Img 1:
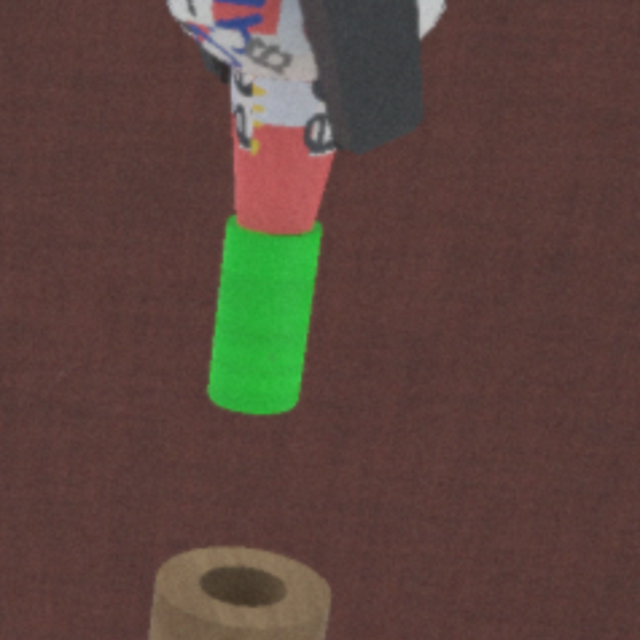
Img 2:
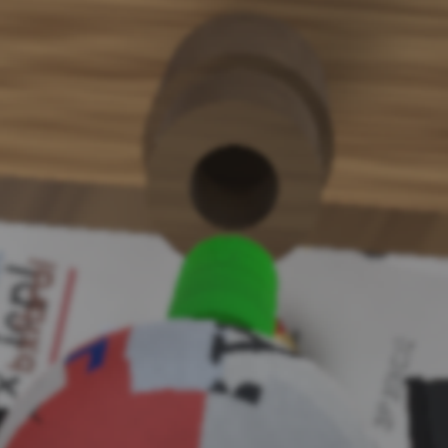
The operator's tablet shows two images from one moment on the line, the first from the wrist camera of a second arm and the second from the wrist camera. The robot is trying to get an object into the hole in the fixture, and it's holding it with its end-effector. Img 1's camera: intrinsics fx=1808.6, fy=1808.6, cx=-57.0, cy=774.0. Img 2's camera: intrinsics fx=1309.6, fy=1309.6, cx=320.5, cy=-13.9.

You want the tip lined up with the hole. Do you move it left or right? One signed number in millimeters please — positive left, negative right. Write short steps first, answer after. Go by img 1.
Tip at (252, 398), hole at (243, 586)
Gap along the axis ≈ 22.6 mm
Pushed straight in, it lands at (225, 587)
Its miss has a component of 17.0 px left
Scale that way ≈ 8.92 px/mm
Offset = 17.0 / 8.92 = 1.9 mm
Final answer: -1.9
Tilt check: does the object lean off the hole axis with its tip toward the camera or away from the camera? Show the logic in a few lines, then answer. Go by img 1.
If it were straight, the object would be seen about 69° from end-on
It's seen about 71° from end-on
Its back end leans 71 - 69 = 2° away from the camera, so its tip points toward the camera
Final answer: toward
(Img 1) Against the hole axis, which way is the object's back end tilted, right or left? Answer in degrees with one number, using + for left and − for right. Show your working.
Tip at (252, 398)
30 mm back along its center line: (289, 103)
If it were straight, that would be at (293, 106)
The difference has a component of 4.8 px left
At about 10.39 px/mm, that's 4.8 / 10.39 = 0.5 mm
Its back end leans asin(0.5 / 30) = 1° that way, so its tip points right
Final answer: 1
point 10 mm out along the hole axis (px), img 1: (255, 505)
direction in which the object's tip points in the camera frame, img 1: [-0.03, 0.85, 0.53]
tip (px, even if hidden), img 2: (228, 281)
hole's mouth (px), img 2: (234, 187)
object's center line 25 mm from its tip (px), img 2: (205, 405)
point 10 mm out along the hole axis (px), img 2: (230, 216)
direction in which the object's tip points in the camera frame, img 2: [0.00, -0.15, 0.99]
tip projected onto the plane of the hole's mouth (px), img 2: (236, 205)
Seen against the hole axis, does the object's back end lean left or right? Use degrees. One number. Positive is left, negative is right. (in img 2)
2
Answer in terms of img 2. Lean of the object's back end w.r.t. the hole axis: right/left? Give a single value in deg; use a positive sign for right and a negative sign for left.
-2
